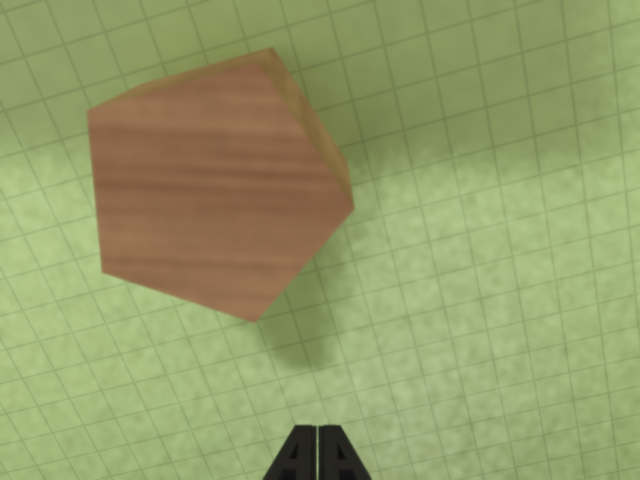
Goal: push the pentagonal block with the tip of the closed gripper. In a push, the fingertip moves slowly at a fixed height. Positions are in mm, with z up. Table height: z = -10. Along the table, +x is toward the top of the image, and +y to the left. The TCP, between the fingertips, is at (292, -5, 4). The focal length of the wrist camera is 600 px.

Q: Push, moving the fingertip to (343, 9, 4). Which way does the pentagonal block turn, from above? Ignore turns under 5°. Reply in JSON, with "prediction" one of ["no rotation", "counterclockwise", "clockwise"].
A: {"prediction": "no rotation"}
